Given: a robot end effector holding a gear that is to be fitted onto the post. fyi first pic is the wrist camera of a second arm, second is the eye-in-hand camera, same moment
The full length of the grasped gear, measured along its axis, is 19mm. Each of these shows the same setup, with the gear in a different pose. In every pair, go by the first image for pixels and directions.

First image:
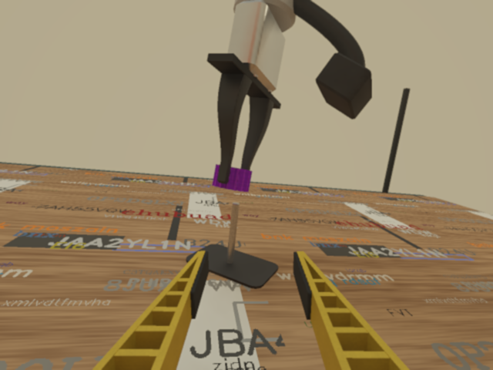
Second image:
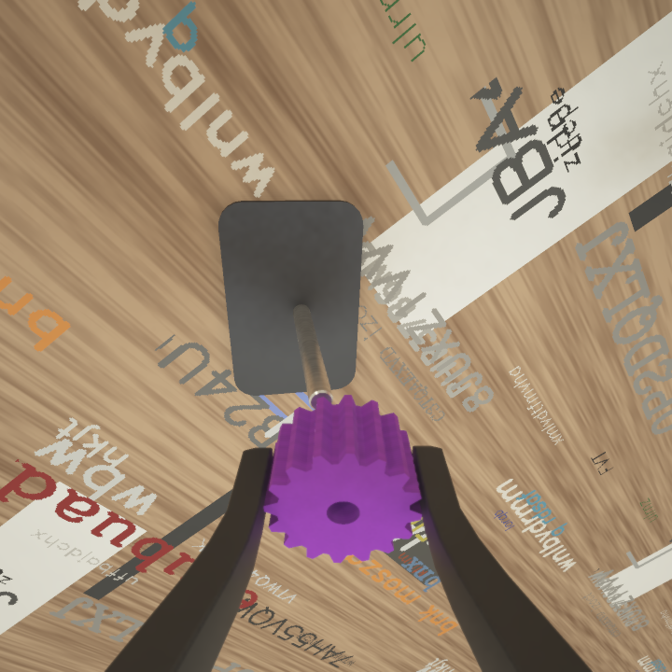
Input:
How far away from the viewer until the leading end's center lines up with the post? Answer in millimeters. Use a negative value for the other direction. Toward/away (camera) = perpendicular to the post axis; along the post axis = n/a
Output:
0
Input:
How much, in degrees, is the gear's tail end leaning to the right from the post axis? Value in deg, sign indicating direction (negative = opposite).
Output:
5

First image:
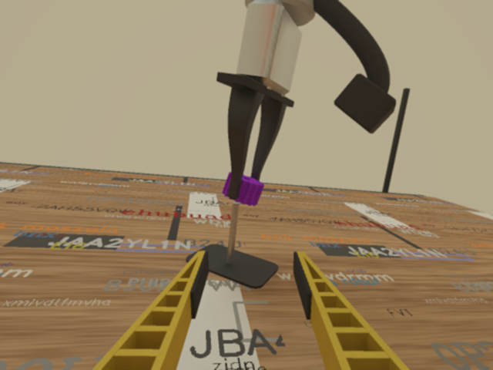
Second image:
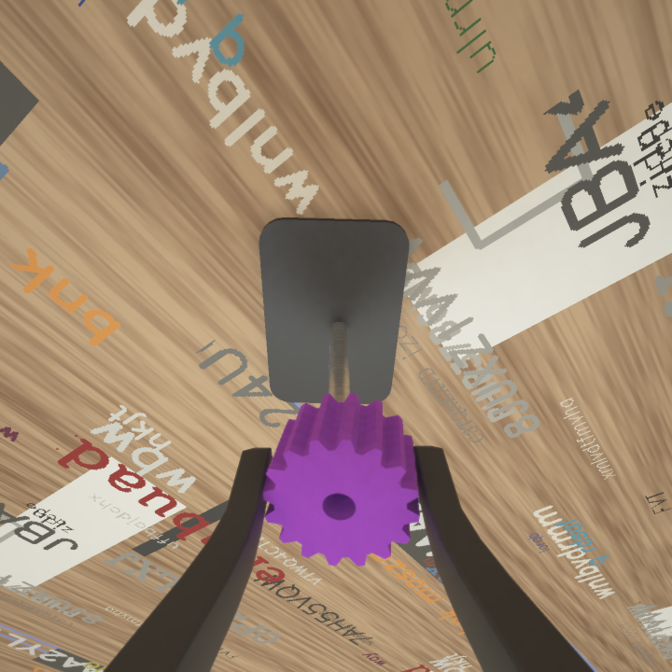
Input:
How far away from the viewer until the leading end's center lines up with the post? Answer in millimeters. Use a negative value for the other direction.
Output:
3
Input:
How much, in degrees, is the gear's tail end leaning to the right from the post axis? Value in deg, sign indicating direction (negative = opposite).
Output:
14

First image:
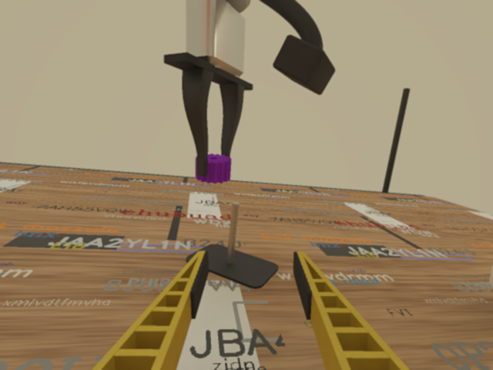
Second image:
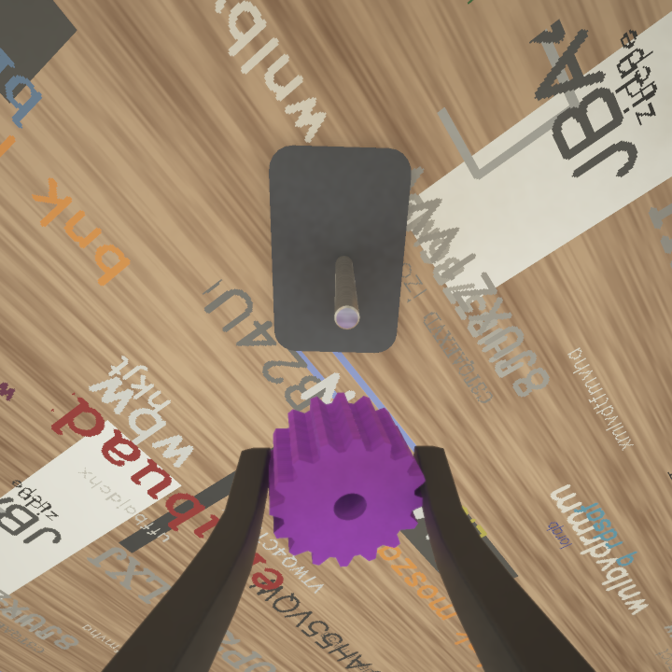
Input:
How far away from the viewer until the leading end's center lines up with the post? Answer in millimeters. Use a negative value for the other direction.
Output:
-16
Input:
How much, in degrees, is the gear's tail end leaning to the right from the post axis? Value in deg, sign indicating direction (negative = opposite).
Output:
-2
